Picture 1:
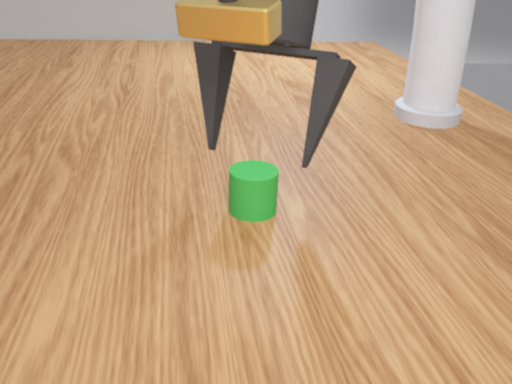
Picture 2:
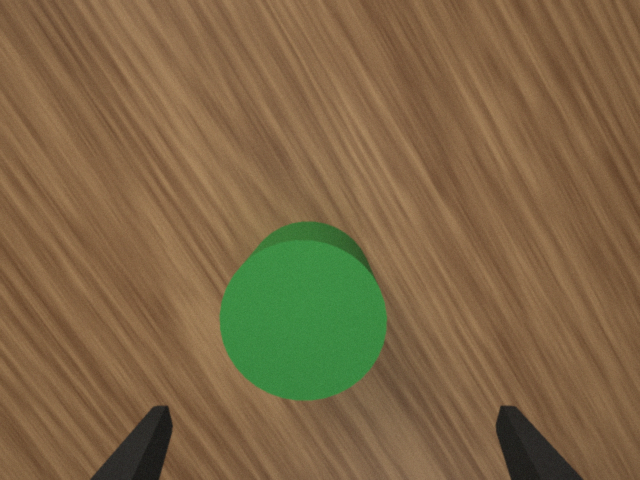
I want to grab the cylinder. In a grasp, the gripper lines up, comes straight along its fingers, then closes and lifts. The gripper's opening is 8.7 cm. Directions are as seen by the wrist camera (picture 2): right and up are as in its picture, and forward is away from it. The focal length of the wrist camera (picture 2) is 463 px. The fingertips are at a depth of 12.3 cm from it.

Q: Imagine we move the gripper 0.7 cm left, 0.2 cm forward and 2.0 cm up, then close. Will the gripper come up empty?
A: No.

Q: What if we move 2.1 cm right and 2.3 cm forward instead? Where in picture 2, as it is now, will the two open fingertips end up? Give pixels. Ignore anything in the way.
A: [260, 387] and [536, 387]

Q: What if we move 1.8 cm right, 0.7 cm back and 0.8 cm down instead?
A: [232, 456] and [580, 456]

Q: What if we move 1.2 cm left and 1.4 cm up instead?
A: [125, 362] and [451, 361]
